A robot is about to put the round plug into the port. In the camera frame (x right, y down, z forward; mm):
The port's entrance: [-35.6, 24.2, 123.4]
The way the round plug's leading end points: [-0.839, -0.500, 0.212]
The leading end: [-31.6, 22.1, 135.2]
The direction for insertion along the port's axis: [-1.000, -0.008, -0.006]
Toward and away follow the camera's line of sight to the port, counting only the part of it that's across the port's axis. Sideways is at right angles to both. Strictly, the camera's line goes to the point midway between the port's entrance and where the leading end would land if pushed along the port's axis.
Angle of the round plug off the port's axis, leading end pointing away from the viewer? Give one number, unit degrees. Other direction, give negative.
8.5
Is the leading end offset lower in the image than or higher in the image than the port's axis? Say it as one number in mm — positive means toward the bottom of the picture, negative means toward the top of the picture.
-4.3
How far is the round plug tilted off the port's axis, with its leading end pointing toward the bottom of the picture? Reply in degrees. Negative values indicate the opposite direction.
-31.6
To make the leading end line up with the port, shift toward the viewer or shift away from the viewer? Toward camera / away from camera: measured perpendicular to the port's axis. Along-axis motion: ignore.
toward
